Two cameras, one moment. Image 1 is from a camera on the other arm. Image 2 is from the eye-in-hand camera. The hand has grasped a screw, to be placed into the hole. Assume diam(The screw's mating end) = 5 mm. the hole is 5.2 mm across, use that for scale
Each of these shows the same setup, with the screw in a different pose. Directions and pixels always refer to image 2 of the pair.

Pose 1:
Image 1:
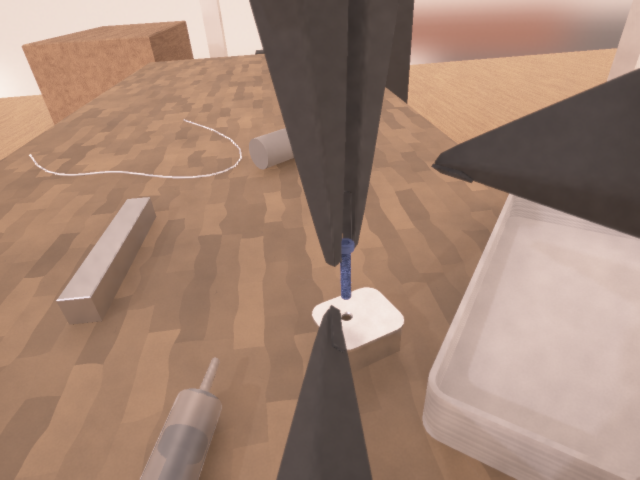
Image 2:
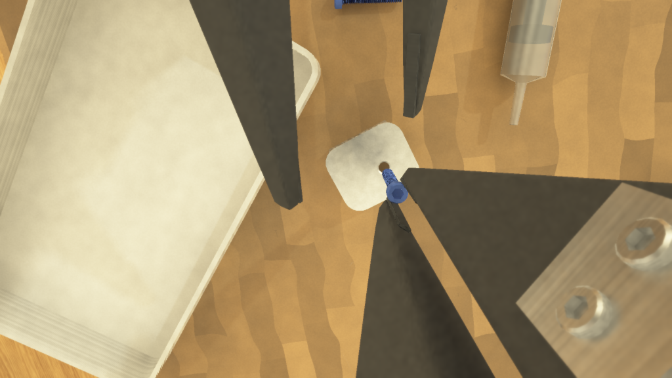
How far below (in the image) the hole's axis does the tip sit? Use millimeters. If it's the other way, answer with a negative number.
0.0
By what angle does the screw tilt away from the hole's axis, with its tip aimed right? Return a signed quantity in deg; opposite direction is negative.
+0.2
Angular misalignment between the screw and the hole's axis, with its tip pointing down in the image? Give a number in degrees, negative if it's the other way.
-0.3
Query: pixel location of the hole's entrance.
[384, 167]

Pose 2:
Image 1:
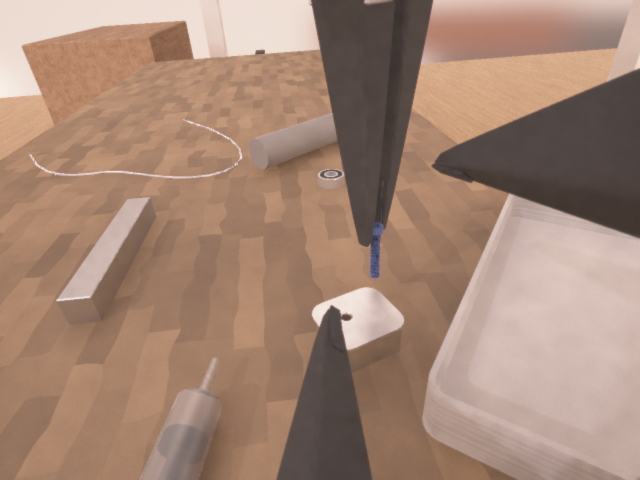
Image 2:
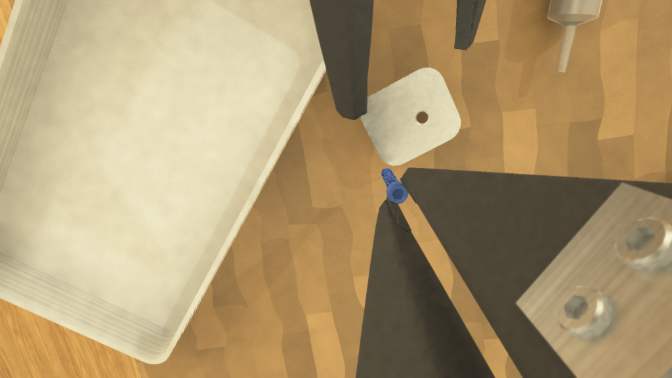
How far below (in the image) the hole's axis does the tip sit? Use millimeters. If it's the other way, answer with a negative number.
+23.3
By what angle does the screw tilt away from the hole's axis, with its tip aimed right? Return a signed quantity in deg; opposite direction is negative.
-0.3
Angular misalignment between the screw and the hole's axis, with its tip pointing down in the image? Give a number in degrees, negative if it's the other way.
-0.8
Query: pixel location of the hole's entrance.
[422, 117]

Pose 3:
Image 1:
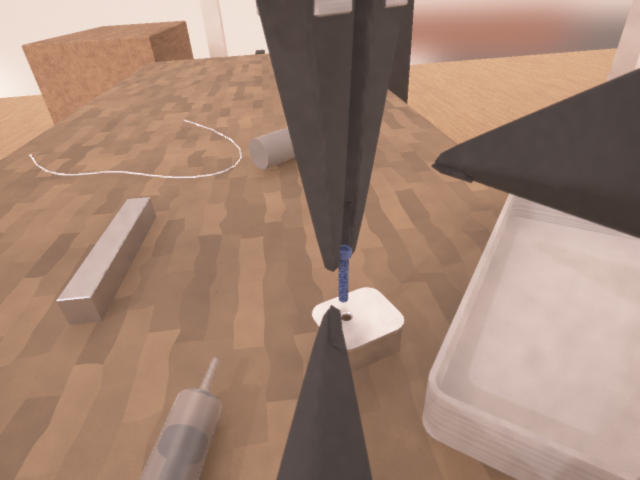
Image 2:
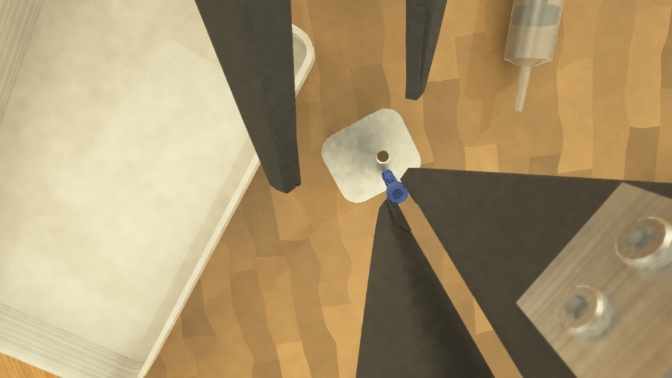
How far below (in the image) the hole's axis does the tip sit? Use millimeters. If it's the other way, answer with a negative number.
+7.1
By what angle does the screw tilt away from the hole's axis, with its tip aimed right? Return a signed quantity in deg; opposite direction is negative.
+1.3
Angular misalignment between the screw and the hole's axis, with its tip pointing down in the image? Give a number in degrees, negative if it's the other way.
+0.2
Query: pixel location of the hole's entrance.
[383, 156]

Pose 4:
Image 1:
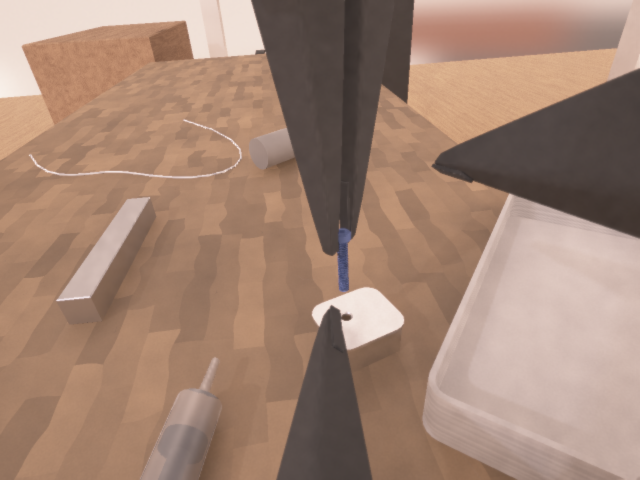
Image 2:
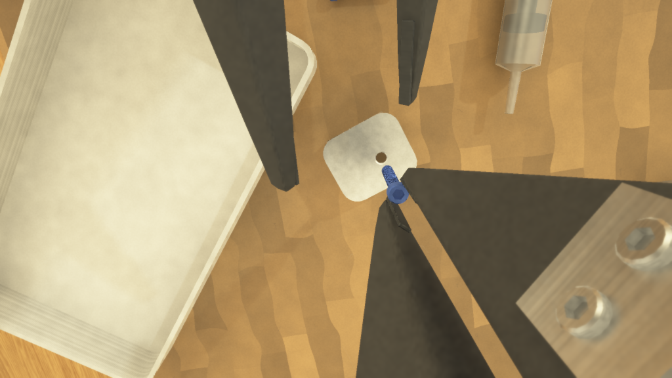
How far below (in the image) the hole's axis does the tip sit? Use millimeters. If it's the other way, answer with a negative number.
+2.7
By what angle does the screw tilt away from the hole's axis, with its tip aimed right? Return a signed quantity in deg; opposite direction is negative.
-0.5
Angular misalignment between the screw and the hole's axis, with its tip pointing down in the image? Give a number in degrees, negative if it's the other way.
-4.0
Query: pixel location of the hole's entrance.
[381, 158]
